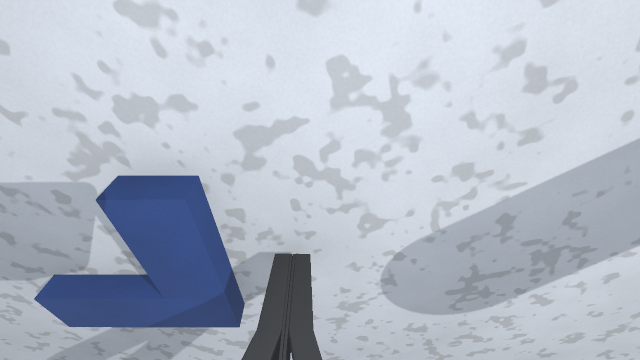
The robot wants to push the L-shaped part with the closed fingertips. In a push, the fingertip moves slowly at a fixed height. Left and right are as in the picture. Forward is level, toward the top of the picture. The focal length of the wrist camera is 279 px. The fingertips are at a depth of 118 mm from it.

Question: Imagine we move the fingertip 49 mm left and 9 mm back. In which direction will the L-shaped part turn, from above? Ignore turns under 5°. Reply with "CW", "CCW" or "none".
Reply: none
